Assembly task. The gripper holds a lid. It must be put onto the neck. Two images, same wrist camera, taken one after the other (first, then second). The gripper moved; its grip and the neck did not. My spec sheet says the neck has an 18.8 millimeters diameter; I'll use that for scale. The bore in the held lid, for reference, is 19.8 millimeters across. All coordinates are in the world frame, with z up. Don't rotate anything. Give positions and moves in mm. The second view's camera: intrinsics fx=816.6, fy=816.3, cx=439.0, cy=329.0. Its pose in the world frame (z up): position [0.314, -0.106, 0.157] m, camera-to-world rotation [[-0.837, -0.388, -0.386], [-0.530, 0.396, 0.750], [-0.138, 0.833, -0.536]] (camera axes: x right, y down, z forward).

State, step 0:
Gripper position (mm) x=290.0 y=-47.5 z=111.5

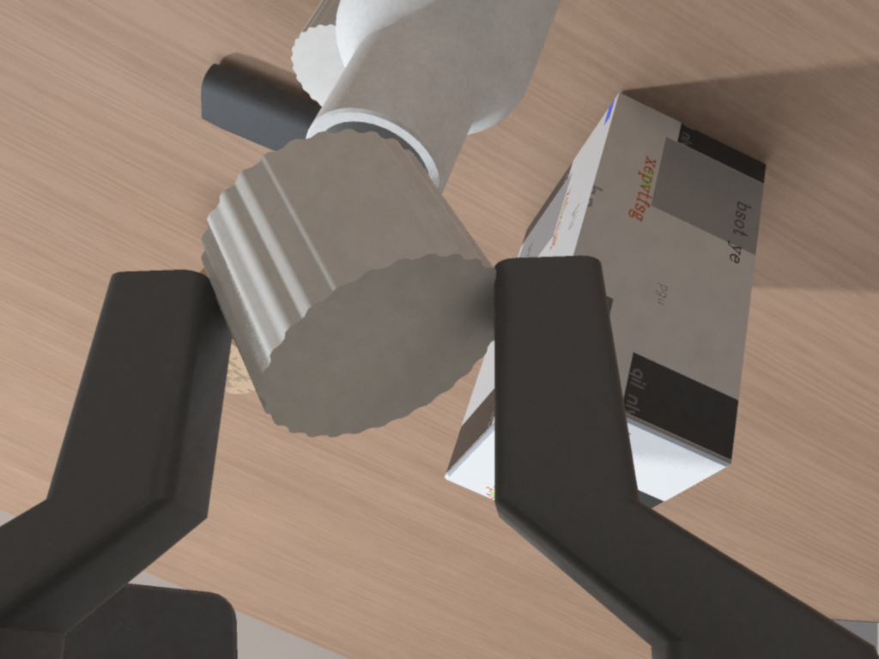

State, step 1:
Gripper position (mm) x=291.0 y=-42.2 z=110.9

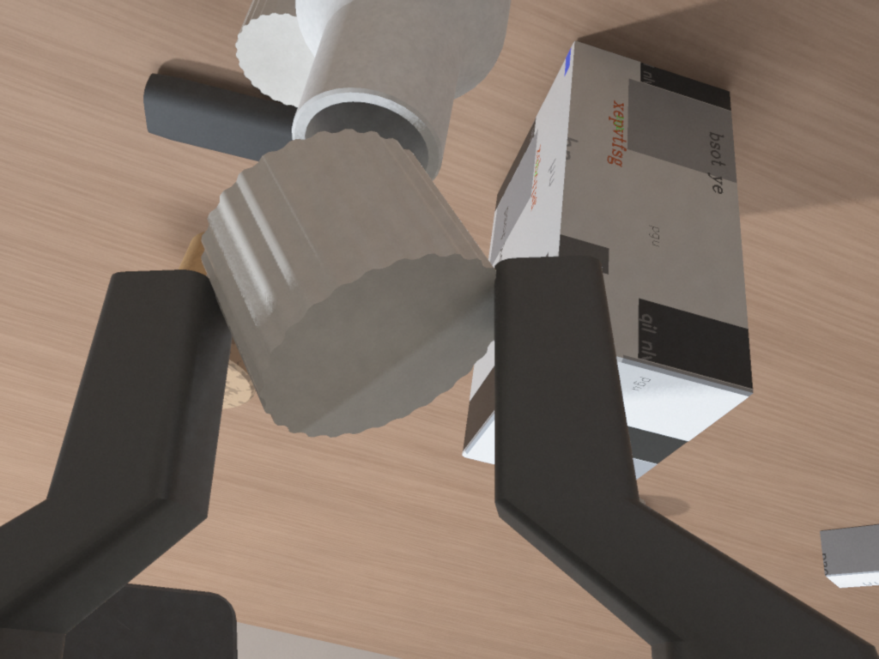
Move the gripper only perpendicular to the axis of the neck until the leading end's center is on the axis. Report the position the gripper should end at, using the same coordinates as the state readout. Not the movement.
x=286.8 y=-37.4 z=110.9
